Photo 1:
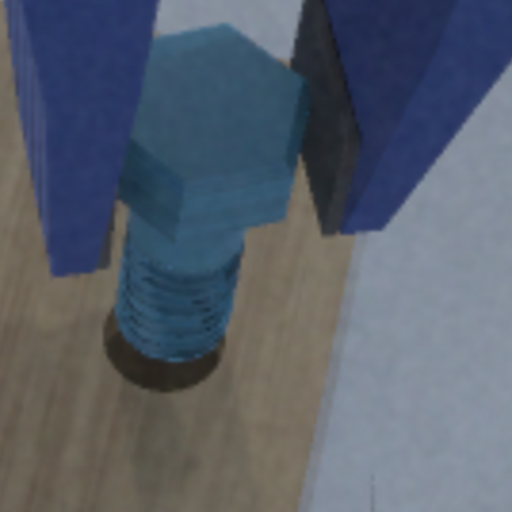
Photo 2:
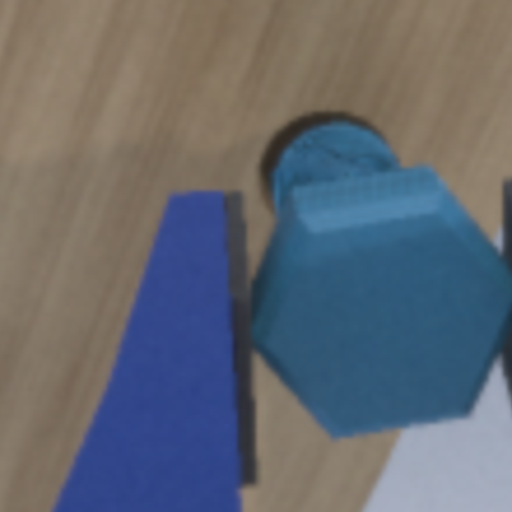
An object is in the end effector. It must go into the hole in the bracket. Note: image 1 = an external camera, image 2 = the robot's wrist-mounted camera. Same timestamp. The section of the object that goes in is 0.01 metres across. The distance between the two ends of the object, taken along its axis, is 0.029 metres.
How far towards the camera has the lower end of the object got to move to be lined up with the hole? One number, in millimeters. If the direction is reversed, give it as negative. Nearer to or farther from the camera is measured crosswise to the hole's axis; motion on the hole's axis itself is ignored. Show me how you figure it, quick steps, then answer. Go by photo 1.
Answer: Photo 1: tip at (172, 315), hole at (164, 337)
Photo 2: tip at (337, 184), hole at (326, 175)
Let g be the gap along the axis, d the offset away from photo 1's camera, and s the offset to the right in photo 1
s ≈ 0.4 mm
In photo 1 it looks 1.9 mm out along the axis: 0.49 g + 0.87 d = 1.9
In photo 2 it looks 0.8 mm out along the axis: 0.37 g - 0.84 d + 0.4 s = 0.8
Solving: g = 2.9 mm, d = 0.5 mm
So: 0.5
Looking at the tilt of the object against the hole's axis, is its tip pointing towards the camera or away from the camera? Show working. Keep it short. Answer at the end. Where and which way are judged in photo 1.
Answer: If it were straight, the object would be seen about 30° from end-on
It's seen about 34° from end-on
Its tail end leans 34 - 30 = 4° away from the camera, so its tip points towards the camera
So: Towards
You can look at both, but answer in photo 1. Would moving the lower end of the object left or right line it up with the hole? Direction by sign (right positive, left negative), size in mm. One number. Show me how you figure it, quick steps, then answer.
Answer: Tip at (172, 315), hole at (164, 337)
Gap along the axis ≈ 2.9 mm
Pushed straight in, it lands at (170, 332)
Its miss has a component of 5.2 px right
Scale that way ≈ 11.6 px/mm
Offset = 5.2 / 11.6 = 0.4 mm
So: -0.4
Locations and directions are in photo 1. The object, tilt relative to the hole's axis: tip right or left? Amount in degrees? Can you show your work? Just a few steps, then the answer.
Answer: Tip at (172, 315)
20 mm back along its center line: (194, 174)
If it were straight, that would be at (187, 190)
The difference has a component of 5.2 px right
At about 12.63 px/mm, that's 5.2 / 12.63 = 0.4 mm
Its tail end leans asin(0.4 / 20) = 1° that way, so its tip points left
So: Left, 1°
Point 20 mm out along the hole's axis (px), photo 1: (178, 215)
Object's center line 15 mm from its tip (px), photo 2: (360, 249)
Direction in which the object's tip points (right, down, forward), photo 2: [-0.01, -0.37, 0.93]
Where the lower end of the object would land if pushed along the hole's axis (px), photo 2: (334, 170)
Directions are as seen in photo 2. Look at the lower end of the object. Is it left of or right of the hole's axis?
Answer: Right
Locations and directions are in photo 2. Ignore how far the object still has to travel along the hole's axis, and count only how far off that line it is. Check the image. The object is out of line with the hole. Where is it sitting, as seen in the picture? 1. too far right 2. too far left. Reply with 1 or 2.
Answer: 1
